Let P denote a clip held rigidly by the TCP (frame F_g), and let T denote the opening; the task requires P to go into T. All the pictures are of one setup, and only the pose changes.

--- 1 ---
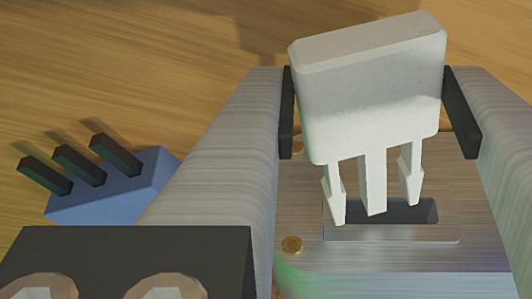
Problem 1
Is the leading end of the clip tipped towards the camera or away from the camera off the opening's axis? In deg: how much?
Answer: 4° towards
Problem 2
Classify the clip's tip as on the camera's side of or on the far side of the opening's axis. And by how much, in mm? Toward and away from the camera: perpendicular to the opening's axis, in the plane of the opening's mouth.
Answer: 2 mm to the camera's side
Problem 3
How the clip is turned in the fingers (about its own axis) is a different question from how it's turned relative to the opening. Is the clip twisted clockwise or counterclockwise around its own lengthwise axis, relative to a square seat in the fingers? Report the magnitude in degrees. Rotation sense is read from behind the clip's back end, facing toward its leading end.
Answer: 14° counterclockwise
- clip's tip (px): [373, 204]
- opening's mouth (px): [389, 210]

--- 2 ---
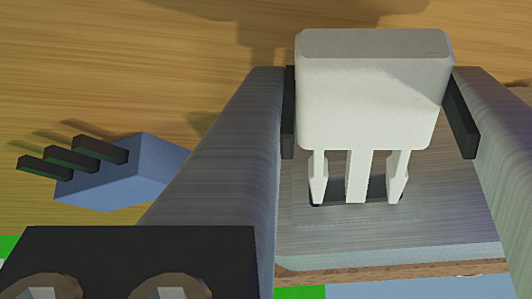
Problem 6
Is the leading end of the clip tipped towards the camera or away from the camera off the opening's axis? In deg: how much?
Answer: 14° towards
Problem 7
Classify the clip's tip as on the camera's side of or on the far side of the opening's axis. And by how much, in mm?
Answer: 2 mm to the camera's side
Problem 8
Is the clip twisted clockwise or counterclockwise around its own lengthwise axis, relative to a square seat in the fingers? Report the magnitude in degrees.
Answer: 0°
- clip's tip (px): [354, 192]
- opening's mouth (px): [354, 189]

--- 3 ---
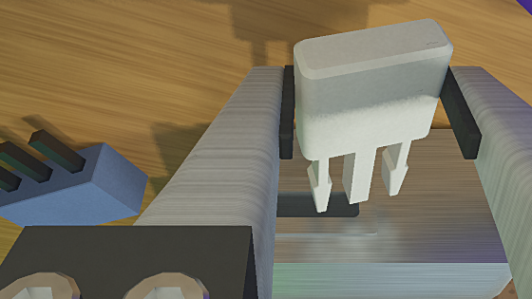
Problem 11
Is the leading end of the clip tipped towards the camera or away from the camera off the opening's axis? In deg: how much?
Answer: 0°
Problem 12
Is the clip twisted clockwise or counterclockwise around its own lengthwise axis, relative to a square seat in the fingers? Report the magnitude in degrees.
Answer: 14° counterclockwise
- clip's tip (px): [354, 192]
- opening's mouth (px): [312, 204]

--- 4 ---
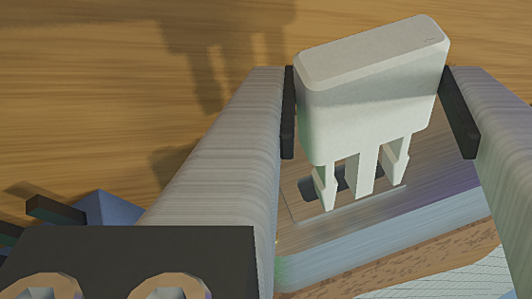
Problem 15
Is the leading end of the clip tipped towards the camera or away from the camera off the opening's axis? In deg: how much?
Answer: 1° away
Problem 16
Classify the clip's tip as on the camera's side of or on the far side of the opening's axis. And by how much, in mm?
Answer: 6 mm to the camera's side
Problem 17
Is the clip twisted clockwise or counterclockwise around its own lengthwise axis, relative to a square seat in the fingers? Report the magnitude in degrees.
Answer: 22° counterclockwise
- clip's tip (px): [358, 186]
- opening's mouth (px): [341, 177]

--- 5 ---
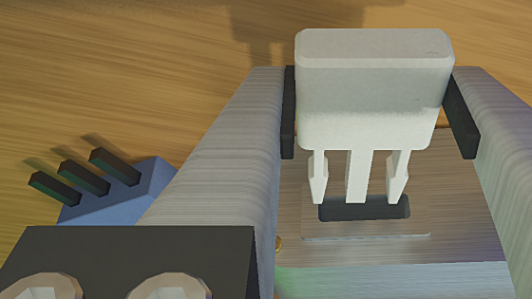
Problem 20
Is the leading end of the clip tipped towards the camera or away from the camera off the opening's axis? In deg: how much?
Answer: 0°
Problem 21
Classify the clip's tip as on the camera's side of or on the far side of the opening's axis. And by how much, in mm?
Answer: 1 mm to the camera's side
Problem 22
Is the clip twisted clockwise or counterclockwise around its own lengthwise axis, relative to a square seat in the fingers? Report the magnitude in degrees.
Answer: 0°
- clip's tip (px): [354, 192]
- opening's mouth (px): [363, 207]

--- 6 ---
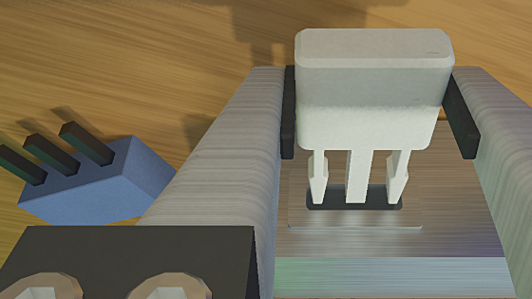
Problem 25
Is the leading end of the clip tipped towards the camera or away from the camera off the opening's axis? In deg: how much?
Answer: 0°
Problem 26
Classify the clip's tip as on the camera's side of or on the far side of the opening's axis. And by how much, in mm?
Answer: 0 mm
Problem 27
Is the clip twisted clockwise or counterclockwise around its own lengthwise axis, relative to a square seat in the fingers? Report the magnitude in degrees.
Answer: 0°
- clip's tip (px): [354, 192]
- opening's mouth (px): [353, 197]

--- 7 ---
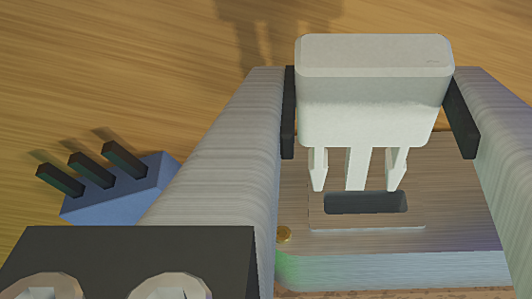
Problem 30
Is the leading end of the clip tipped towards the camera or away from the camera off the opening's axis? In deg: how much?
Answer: 6° away
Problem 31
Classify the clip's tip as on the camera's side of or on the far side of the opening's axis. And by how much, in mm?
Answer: 5 mm to the camera's side
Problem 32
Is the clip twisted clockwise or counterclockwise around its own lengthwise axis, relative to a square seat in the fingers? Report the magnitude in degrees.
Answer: 0°
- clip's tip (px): [353, 179]
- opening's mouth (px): [365, 201]

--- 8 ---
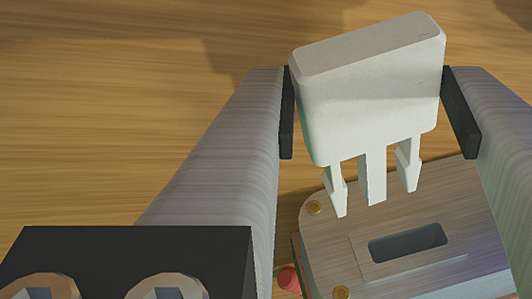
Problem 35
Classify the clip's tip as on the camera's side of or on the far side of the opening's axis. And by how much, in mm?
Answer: 6 mm to the camera's side
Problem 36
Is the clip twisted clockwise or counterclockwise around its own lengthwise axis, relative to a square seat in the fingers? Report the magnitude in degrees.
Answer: 18° counterclockwise
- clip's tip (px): [372, 193]
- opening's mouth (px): [407, 242]
